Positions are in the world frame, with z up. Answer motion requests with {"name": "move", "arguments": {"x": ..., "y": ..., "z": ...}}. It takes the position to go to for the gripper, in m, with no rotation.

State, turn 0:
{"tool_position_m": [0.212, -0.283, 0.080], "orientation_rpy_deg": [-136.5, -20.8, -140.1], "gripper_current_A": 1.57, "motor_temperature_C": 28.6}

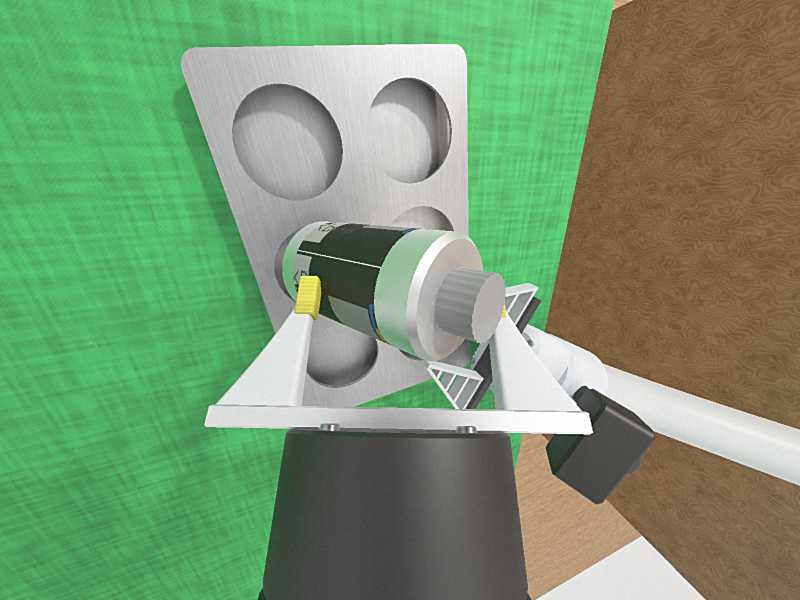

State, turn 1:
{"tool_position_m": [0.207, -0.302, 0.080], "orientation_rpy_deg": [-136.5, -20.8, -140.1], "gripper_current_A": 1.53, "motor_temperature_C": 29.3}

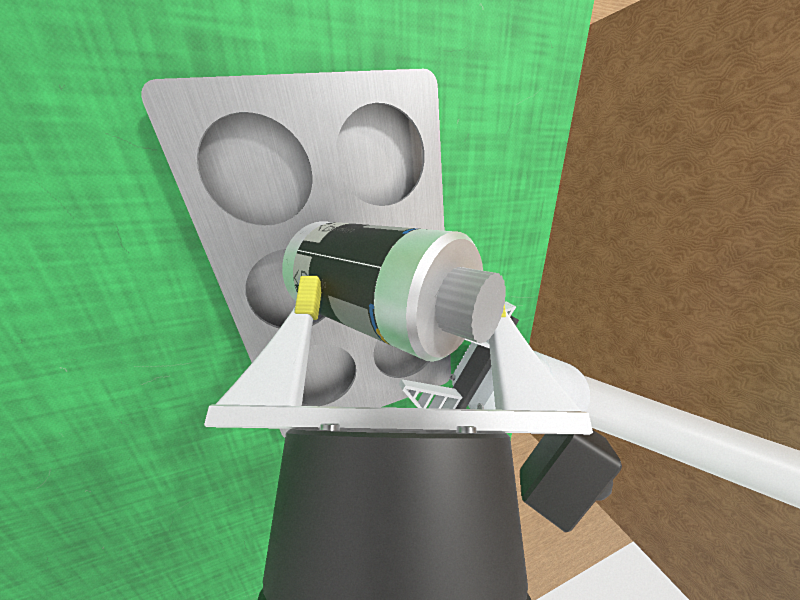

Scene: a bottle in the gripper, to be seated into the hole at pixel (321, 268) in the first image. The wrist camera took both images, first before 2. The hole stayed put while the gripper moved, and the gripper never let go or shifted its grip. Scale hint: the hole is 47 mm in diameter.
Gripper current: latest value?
1.53 A
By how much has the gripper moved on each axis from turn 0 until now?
[-0.005, -0.019, 0.000]
